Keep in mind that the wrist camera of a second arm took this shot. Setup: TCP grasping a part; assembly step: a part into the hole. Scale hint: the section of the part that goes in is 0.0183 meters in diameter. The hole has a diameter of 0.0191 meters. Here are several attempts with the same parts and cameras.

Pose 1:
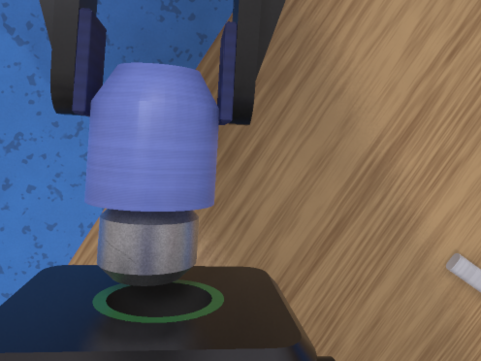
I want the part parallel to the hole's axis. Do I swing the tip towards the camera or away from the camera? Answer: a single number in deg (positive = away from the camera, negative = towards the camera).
0
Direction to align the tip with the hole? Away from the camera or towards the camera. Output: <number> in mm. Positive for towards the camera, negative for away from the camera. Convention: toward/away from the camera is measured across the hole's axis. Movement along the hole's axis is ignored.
2.9
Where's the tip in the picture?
x=146, y=275
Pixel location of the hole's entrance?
x=160, y=298
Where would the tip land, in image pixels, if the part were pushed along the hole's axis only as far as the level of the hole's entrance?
x=145, y=293
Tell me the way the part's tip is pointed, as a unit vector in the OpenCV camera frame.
[-0.05, 1.00, -0.03]

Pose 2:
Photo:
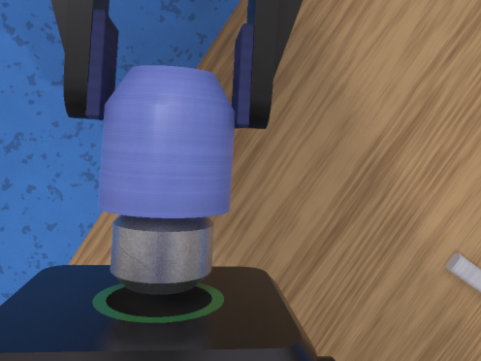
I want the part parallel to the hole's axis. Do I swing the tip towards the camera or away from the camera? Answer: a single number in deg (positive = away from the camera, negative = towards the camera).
0
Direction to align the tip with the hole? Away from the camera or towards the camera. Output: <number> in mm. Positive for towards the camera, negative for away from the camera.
0.0
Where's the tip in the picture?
x=161, y=283
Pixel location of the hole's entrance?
x=160, y=298
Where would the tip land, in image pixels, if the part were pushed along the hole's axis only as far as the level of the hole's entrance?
x=160, y=298
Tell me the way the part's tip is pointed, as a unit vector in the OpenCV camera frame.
[-0.05, 1.00, -0.04]

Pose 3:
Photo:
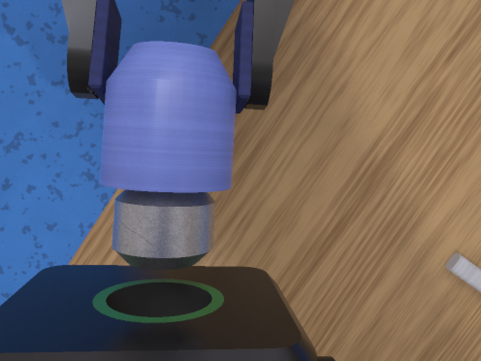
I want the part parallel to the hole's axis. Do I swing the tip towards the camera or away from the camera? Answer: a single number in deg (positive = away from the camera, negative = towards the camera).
0
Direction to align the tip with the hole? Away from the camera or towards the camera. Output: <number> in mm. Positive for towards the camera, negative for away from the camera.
0.1
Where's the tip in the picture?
x=162, y=260
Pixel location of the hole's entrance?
x=160, y=298
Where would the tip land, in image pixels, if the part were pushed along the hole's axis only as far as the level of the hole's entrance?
x=160, y=297
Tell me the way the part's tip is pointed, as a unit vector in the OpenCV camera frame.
[-0.05, 1.00, -0.04]

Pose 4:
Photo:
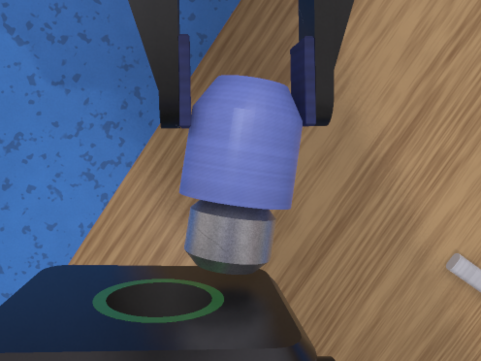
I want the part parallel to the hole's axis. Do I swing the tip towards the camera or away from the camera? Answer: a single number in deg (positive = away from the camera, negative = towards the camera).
1
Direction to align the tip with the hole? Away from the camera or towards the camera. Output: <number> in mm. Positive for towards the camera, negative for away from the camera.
10.3
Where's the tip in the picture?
x=225, y=266
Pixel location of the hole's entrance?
x=160, y=298
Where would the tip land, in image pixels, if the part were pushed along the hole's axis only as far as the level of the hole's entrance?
x=224, y=281
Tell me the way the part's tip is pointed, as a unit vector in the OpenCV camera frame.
[-0.14, 0.99, -0.07]

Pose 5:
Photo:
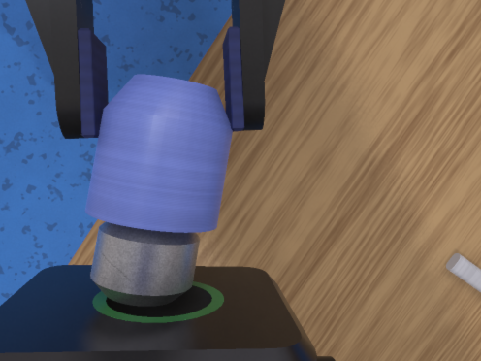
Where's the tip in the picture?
x=140, y=293
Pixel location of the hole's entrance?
x=160, y=298
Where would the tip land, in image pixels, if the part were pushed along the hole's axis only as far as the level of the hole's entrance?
x=139, y=298
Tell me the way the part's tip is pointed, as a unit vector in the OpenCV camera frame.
[-0.16, 0.99, -0.06]

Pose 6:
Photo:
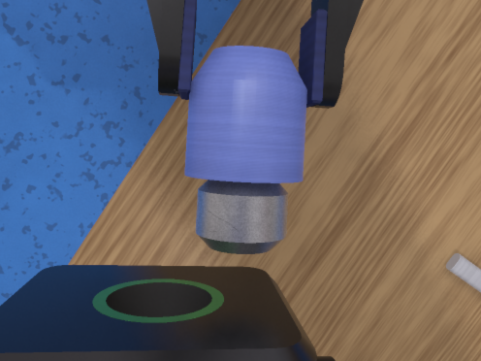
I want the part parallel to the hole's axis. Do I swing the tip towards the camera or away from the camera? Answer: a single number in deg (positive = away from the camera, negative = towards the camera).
0
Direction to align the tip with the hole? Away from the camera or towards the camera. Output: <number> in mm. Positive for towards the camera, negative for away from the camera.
6.0
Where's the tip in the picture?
x=240, y=246
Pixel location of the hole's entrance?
x=160, y=298
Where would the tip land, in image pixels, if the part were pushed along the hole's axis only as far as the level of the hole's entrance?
x=237, y=288
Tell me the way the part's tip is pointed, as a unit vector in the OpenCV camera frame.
[-0.05, 1.00, -0.04]

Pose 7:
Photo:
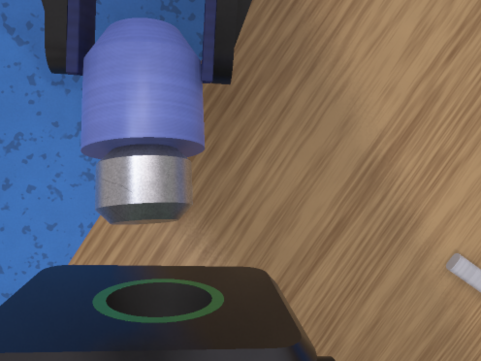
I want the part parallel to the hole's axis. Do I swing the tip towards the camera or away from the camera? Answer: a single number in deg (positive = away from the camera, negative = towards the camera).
14
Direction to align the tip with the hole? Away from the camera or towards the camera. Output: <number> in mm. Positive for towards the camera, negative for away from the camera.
4.2
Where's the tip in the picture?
x=145, y=222
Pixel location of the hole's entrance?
x=160, y=298
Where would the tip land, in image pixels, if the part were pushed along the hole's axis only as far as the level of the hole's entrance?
x=140, y=291
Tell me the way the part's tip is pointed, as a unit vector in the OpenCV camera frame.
[0.07, 0.97, -0.25]

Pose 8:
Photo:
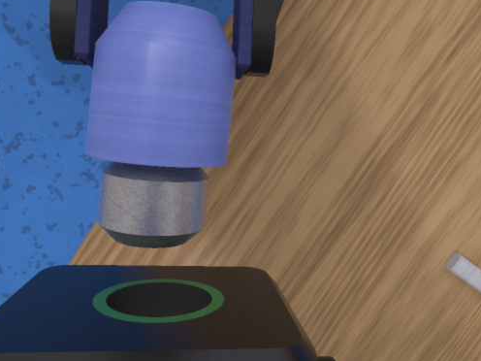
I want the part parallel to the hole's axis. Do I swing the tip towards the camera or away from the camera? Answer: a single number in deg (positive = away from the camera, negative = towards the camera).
-3
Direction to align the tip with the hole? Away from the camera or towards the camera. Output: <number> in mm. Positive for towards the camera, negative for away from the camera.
-4.8
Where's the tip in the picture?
x=151, y=237
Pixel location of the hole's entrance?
x=160, y=298
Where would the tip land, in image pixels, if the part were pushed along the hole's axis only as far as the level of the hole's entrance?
x=146, y=307
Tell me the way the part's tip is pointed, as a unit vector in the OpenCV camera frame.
[-0.10, 1.00, 0.02]
